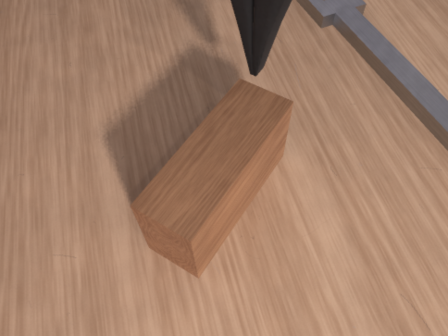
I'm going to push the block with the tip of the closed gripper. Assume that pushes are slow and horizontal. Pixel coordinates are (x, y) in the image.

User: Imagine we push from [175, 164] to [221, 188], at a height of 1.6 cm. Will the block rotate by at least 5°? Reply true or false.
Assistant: false
